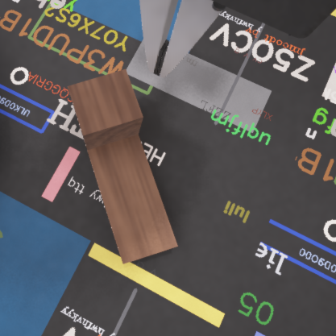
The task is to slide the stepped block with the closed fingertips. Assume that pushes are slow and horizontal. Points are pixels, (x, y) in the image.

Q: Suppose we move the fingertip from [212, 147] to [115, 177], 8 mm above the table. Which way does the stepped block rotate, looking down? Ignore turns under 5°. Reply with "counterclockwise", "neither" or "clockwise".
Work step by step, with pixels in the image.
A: In the image, it goes mostly left.
The center of mass is at [116, 151].
The push's line passes below the center of mass.
Pushing left, below the center of mass, turns it clockwise.
Answer: clockwise
